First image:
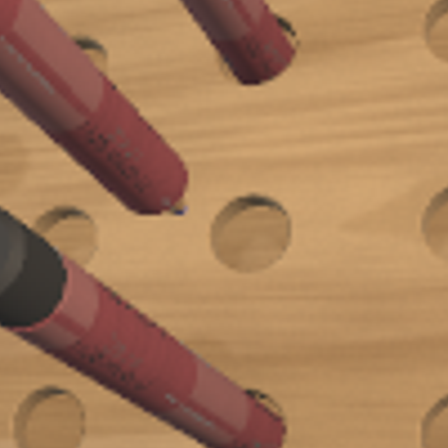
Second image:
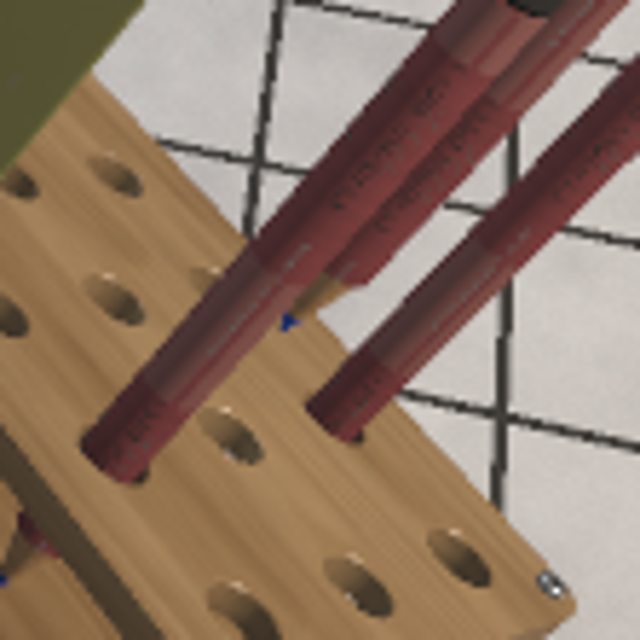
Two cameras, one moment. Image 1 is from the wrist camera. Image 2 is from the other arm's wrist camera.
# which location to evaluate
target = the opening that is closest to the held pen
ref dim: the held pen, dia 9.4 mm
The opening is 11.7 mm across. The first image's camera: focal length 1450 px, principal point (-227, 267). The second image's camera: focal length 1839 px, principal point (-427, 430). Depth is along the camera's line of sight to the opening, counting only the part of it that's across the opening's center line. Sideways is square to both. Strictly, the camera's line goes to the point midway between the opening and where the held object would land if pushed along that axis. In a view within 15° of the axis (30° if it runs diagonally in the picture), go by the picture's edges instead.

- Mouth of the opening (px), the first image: (248, 232)
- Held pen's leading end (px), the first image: (181, 211)
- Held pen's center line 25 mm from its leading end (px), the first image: (121, 151)
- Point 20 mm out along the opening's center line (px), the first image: (209, 190)
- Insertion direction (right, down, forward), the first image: [0.53, 0.27, 0.81]
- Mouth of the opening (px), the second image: (230, 434)
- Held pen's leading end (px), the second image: (281, 330)
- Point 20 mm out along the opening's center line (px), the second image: (315, 342)
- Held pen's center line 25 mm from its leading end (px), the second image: (396, 202)
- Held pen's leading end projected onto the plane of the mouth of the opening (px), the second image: (204, 414)
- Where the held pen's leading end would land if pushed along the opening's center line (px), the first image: (218, 248)
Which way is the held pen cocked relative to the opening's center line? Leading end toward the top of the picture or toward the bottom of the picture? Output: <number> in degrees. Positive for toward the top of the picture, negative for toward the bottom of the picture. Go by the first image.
0
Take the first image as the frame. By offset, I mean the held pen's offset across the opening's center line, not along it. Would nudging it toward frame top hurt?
No
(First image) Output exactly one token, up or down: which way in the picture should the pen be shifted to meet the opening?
up
